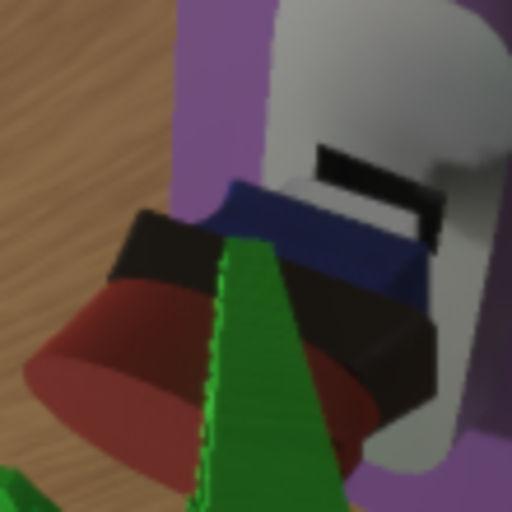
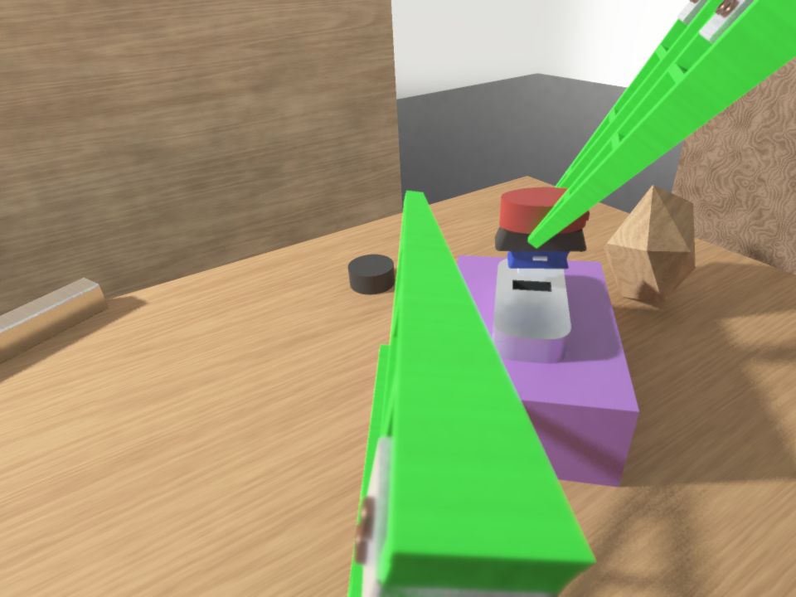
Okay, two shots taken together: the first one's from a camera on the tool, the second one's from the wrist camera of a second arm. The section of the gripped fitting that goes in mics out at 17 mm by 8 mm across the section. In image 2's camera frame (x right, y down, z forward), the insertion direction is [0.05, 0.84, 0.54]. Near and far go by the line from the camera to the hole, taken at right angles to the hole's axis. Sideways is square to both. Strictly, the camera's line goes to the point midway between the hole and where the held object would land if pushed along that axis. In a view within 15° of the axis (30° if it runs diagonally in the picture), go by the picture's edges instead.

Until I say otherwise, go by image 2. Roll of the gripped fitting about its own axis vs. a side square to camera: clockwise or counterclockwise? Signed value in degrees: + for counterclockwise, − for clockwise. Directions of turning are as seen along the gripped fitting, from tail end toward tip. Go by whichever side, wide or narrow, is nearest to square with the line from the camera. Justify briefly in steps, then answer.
Across its tip, its midline runs from [518, 271] to [553, 271]
Square to the camera, that would run from [518, 269] to [553, 273]
So it's rolled about 9° counterclockwise
=> +9
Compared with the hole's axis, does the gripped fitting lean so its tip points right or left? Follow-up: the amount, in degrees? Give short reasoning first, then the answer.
Tip at [535, 271]
30 mm back along its center line: [542, 217]
If it were straight, that would be at [541, 212]
The difference has a component of 1.3 px right
At about 2.35 px/mm, that's 1.3 / 2.35 = 0.6 mm
Its tail end leans asin(0.6 / 30) = 1° that way, so its tip points left
=> left, 1°
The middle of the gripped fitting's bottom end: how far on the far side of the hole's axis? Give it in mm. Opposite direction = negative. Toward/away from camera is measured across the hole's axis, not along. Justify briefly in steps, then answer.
Image 2: tip at [535, 271], hole at [531, 285]
Image 1: tip at [357, 219], hole at [377, 199]
Let g be the gap along the axis, d the offset away from image 2's camera, and s the offset to the right in image 2
s ≈ 1.2 mm
In image 2 it looks 6.8 mm out along the axis: 0.86 g + 0.51 d = 6.8
In image 1 it looks 3.3 mm out along the axis: 0.66 g - 0.65 d - 0.37 s = 3.3
Solving: g = 7.1 mm, d = 1.4 mm
=> +1.4
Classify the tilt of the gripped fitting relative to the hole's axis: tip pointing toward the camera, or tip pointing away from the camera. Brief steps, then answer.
If it were straight, the gripped fitting would be seen about 61° from end-on
It's seen about 52° from end-on
Its tail end leans 61 - 52 = 9° toward the camera, so its tip points away from the camera
=> away
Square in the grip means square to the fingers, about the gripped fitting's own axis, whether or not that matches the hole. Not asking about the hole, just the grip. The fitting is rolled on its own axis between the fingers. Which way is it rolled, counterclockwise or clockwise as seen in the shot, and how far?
Counterclockwise, 10°
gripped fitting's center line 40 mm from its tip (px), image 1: [160, 435]
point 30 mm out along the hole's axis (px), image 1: [239, 318]
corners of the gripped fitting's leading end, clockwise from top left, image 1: [298, 174], [417, 214], [417, 264], [302, 223]
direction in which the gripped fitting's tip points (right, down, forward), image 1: [0.56, -0.62, 0.55]
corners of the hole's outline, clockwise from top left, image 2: [512, 279], [550, 281], [551, 291], [512, 289]
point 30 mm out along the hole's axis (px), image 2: [537, 228]
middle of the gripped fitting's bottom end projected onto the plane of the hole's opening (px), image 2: [534, 284]
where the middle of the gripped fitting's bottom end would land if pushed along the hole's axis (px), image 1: [387, 193]
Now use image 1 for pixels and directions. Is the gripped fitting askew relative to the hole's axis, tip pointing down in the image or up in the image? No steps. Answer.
up
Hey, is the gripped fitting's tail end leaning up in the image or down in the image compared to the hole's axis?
down
